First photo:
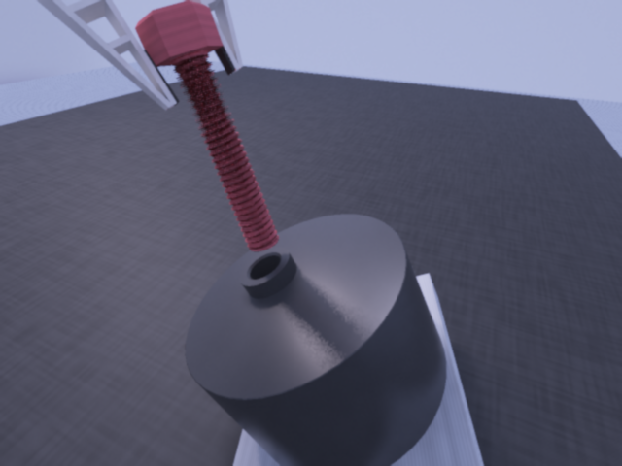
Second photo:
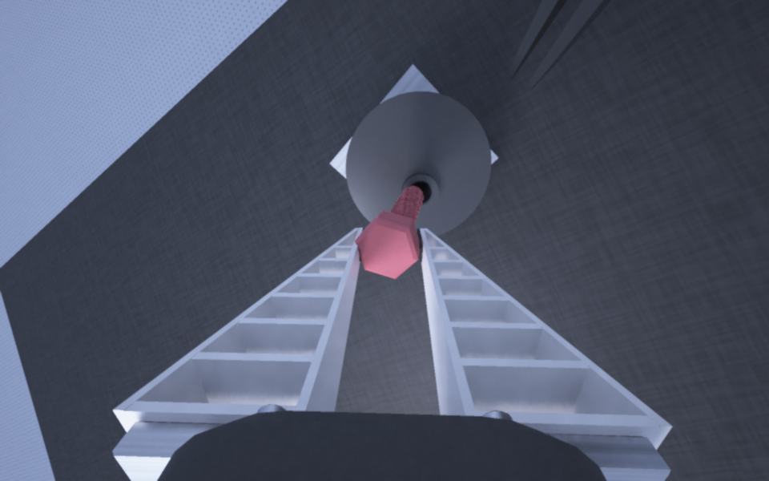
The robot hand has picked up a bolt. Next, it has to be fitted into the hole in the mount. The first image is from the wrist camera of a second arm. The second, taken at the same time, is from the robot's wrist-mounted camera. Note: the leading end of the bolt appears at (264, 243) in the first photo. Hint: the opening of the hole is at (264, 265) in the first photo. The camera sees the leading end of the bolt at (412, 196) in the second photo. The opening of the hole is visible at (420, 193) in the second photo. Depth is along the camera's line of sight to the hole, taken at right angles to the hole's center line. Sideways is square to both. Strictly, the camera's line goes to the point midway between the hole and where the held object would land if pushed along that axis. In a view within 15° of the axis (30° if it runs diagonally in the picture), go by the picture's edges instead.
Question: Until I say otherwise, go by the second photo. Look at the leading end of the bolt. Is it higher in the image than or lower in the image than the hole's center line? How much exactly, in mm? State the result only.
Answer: lower, 0.4 mm
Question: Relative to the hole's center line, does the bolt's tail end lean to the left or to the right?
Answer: left
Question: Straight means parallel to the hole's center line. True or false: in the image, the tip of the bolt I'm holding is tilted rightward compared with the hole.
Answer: True
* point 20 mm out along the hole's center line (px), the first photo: (243, 234)
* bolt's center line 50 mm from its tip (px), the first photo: (224, 145)
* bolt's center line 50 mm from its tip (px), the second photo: (402, 216)
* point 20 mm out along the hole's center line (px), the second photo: (422, 199)
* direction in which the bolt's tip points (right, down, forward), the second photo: [0.20, -0.37, 0.91]
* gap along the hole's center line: 9.1 mm
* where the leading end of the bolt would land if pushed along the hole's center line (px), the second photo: (412, 193)
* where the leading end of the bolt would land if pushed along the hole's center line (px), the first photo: (273, 257)
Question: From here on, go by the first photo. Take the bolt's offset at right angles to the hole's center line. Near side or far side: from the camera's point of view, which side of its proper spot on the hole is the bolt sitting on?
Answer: Far side
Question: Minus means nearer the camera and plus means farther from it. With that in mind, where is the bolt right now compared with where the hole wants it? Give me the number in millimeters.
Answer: +1.6 mm
